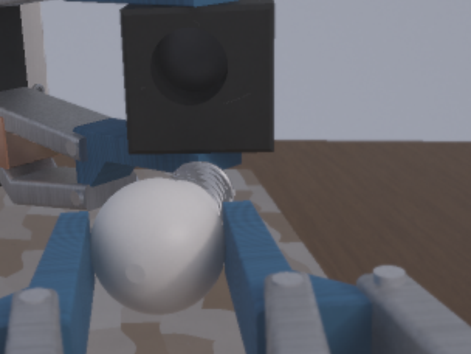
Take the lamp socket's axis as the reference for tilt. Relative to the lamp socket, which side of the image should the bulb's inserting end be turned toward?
Left

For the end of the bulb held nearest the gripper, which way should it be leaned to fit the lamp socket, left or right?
right

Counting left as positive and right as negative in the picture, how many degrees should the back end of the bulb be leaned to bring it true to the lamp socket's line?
-12°

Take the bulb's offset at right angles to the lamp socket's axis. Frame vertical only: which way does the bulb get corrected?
Toward the top

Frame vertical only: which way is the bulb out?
Toward the bottom

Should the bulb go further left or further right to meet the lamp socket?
left
